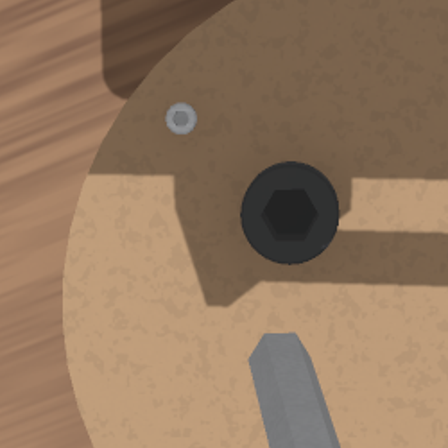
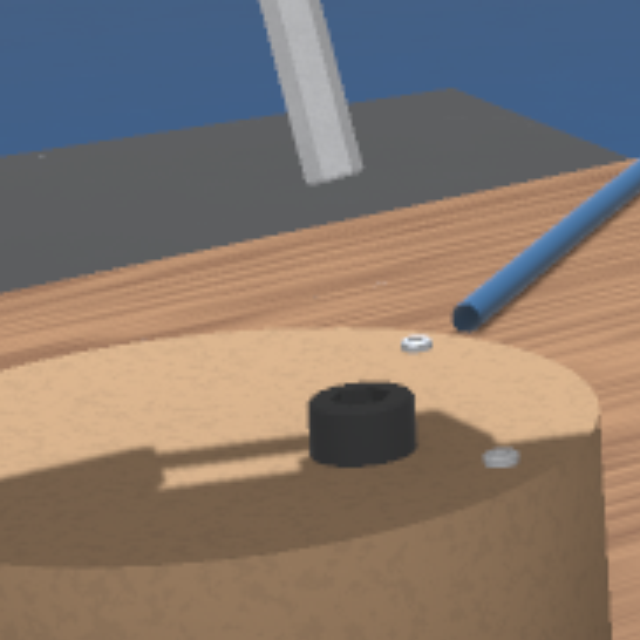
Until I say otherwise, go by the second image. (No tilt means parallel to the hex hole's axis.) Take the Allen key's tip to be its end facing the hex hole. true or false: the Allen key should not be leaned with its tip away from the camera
false
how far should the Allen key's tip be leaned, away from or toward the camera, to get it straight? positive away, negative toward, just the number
+13°
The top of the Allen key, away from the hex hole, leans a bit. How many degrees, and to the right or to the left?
11° to the left
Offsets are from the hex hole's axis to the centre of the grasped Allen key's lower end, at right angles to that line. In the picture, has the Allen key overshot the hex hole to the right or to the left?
It has overshot to the left.
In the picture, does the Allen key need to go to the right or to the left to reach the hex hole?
It needs to go to the right.
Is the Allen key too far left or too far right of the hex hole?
left
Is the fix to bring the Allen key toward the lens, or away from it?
Toward the lens, 15.4 mm.
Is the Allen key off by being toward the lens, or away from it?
Away from the lens, 15.4 mm.
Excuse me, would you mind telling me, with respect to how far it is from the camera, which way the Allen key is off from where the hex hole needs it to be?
Too far from the camera
